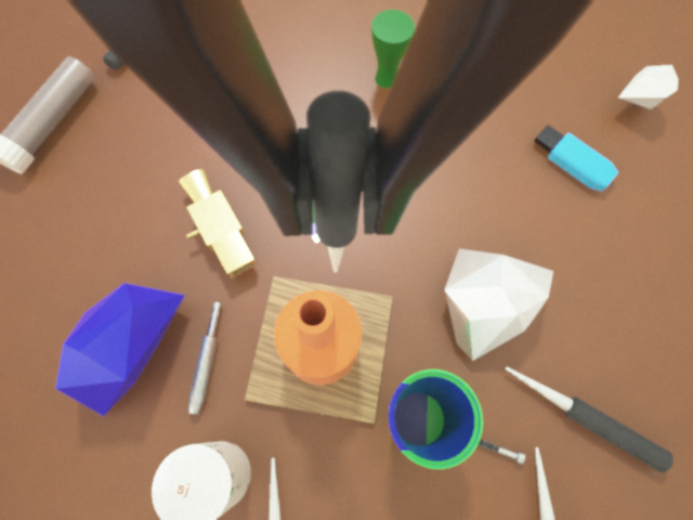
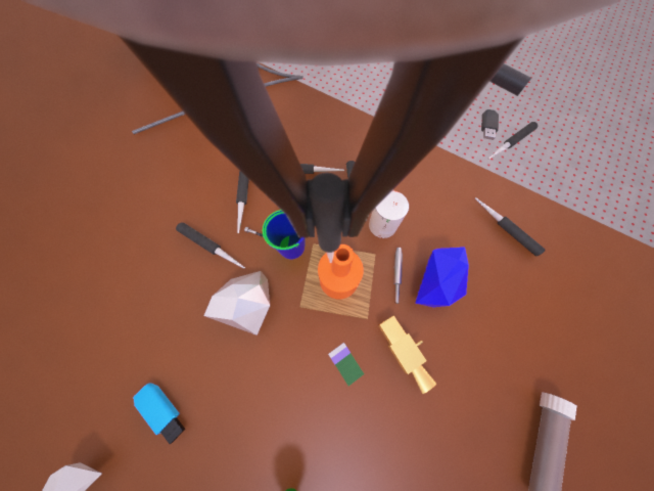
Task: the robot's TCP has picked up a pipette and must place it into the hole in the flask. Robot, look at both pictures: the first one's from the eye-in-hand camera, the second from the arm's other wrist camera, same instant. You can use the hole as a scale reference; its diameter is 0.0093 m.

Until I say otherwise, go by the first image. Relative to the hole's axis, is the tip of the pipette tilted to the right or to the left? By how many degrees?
Left, 1.0°
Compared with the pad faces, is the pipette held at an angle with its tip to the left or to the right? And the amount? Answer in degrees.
Left, 1.0°
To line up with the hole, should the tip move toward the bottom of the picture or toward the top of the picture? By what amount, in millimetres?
Down, 10 mm
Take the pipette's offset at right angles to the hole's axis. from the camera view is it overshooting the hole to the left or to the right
to the right
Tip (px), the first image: [335, 270]
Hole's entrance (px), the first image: [312, 312]
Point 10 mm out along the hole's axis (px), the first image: [311, 306]
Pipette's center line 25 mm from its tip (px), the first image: [336, 241]
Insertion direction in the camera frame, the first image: [-0.02, 0.34, 0.94]
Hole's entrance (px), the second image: [342, 254]
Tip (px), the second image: [330, 262]
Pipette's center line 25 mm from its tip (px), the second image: [330, 248]
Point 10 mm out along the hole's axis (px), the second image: [343, 249]
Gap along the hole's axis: 16 mm
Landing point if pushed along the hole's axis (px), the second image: [330, 269]
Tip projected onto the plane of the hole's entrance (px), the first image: [336, 284]
